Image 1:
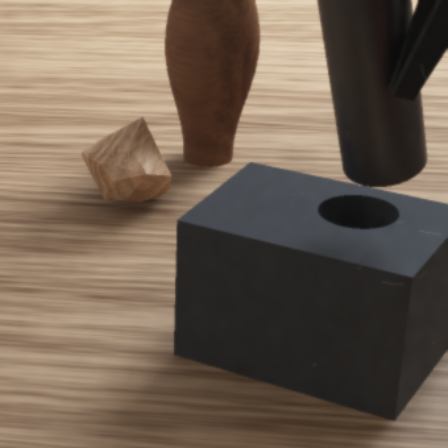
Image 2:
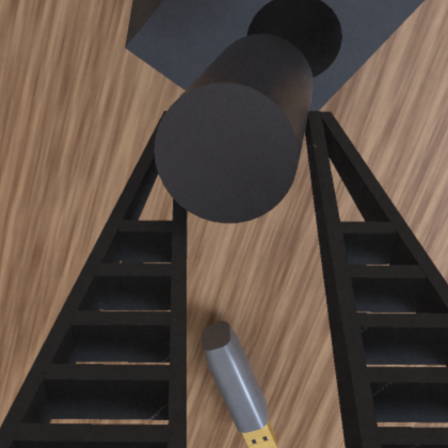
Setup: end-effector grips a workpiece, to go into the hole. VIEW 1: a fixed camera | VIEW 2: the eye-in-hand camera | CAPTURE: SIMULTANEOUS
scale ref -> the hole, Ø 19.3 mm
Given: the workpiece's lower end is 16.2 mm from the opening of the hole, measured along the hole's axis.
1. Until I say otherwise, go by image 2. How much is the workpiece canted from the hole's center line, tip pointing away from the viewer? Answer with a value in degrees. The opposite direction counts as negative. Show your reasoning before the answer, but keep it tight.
Tip at [261, 84]
50 mm back along its center line: [226, 152]
If it were straight, that would be at [289, 243]
The difference has a component of 92.1 px toward the viewer
At about 6.35 px/mm, that's 92.1 / 6.35 = 14.5 mm
Its tail end leans asin(14.5 / 50) = 17° that way, so its tip points away from the viewer
So: 17

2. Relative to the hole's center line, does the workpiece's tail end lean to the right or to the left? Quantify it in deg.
6° left

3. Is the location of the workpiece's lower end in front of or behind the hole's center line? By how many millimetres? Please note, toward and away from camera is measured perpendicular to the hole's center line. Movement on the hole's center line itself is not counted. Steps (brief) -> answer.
Image 2: tip at [261, 84], hole at [294, 39]
Image 1: tip at [384, 161], hole at [358, 211]
Let g be the gap along the axis, d the offset away from image 2's camera, and s the offset to the right in image 2
s ≈ -8.1 mm
In image 2 it looks 6.4 mm out along the axis: 0.4 g + 0.92 d + 0.05 s = 6.4
In image 1 it looks 11.9 mm out along the axis: 0.91 g + 0.23 d + 0.35 s = 11.9
Solving: g = 16.1 mm, d = 0.4 mm
So: 0.4 mm behind

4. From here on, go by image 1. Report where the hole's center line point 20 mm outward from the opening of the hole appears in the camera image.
[366, 134]

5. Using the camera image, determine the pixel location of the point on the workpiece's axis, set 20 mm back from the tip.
[375, 89]

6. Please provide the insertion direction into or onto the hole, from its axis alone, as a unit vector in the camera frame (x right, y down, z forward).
[0.03, 0.87, 0.50]

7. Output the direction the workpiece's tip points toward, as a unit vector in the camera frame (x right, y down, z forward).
[0.27, 0.72, 0.64]

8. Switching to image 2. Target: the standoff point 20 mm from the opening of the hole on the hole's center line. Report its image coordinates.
[306, 81]

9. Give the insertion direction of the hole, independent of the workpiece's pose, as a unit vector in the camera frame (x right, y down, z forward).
[0.02, -0.42, 0.91]

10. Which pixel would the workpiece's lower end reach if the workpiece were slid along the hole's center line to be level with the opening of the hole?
[255, 50]

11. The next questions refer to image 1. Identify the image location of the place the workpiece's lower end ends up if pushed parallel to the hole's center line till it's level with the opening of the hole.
[377, 224]

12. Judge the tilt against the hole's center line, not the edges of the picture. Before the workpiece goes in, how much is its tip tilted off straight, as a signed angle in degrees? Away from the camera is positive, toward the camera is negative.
+15°

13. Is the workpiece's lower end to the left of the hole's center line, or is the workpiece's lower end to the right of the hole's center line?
right

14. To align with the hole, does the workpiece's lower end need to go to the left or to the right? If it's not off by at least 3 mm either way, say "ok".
left
